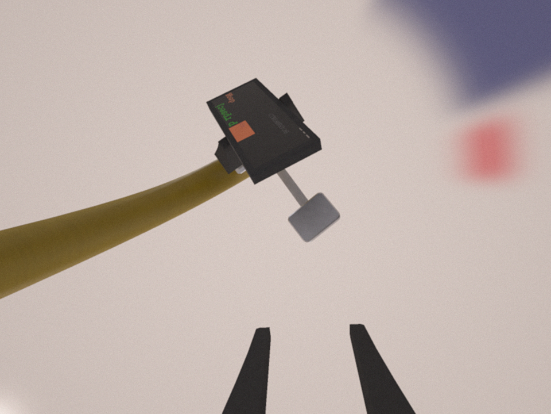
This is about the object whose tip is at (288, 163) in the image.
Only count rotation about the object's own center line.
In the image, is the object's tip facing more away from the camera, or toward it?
toward
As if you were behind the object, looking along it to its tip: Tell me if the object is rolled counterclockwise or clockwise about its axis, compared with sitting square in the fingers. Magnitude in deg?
10° counterclockwise
